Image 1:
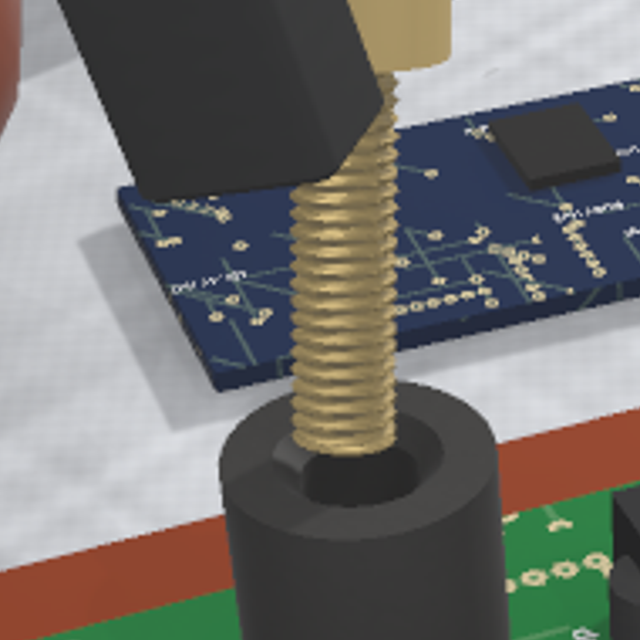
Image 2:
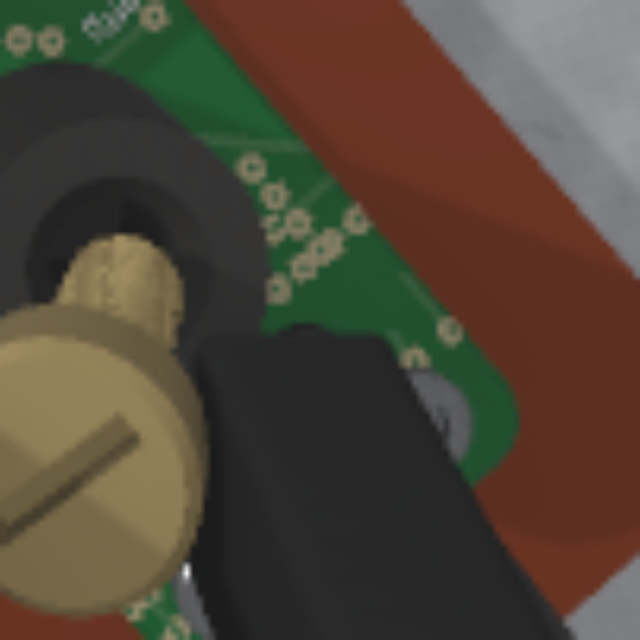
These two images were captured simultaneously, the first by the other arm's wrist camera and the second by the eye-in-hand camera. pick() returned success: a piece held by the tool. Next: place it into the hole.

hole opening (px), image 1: (358, 456)
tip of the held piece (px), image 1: (343, 440)
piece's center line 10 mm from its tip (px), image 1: (343, 263)
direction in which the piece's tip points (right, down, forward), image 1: [-0.05, 0.89, 0.45]
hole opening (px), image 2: (119, 270)
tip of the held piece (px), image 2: (125, 290)
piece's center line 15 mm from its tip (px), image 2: (91, 387)
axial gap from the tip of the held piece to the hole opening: 1 mm
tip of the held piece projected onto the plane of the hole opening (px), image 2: (121, 285)
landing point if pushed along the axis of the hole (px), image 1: (345, 455)
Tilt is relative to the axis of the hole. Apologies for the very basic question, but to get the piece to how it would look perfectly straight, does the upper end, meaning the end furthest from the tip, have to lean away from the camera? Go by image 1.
No
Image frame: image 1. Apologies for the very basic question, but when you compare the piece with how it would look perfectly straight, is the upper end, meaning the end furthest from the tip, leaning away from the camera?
Yes
